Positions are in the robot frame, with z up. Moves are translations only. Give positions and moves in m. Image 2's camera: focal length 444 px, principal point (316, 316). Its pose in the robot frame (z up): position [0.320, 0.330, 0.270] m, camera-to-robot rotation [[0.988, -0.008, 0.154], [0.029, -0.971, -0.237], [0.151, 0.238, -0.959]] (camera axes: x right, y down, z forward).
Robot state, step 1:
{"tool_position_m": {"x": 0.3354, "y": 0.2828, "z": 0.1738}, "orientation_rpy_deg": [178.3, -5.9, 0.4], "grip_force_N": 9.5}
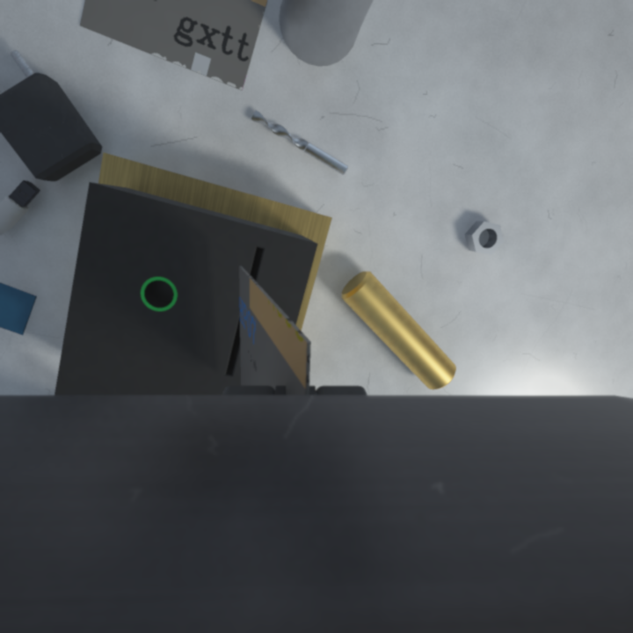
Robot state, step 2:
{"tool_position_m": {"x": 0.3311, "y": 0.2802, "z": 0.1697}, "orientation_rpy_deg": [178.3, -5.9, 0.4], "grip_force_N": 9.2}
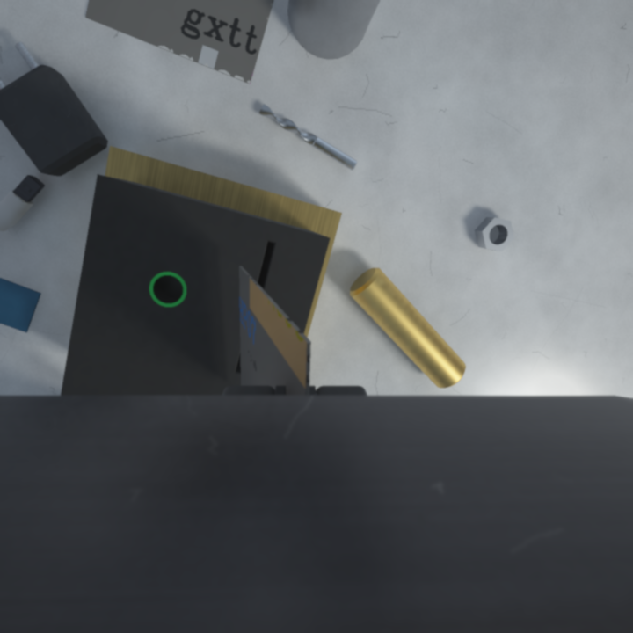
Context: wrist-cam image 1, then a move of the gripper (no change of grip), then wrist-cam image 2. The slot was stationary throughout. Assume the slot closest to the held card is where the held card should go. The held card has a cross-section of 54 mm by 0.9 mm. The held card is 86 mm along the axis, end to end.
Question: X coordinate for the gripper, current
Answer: 0.3311
